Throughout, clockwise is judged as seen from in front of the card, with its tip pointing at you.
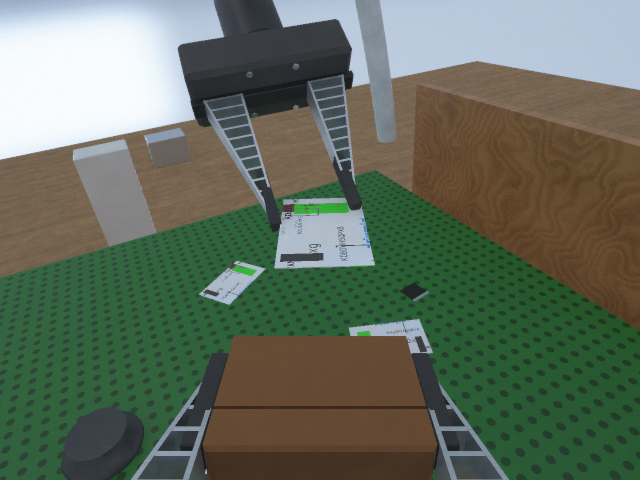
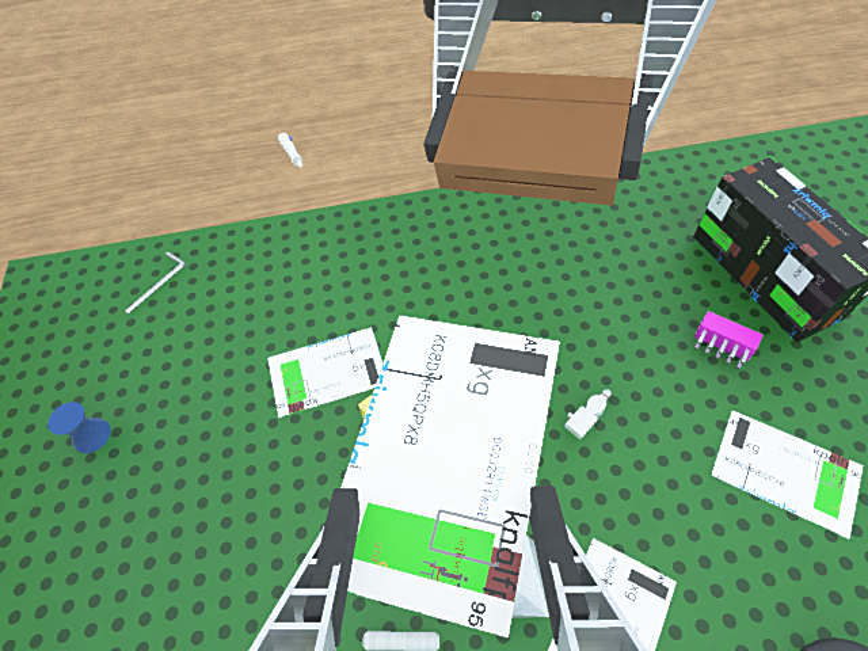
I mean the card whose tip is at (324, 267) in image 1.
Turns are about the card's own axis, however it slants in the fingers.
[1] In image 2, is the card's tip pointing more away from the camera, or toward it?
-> Away

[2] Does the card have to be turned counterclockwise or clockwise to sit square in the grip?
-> Counterclockwise
